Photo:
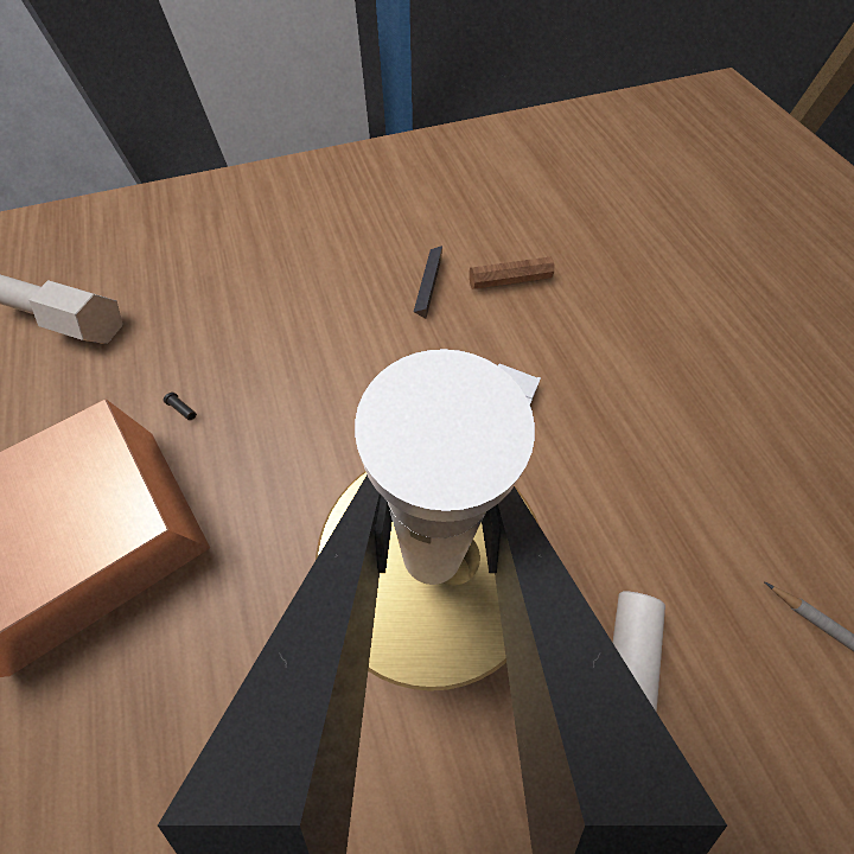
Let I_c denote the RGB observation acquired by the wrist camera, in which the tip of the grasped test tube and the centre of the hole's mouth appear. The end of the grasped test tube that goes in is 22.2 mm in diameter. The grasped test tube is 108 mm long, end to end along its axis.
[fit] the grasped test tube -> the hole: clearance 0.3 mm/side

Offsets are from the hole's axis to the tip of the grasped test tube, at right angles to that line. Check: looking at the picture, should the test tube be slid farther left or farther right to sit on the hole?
Farther right
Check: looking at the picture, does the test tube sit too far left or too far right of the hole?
Too far left
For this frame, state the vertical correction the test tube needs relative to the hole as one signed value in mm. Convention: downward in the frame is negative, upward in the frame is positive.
+2 mm
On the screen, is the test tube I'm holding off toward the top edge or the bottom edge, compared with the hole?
bottom
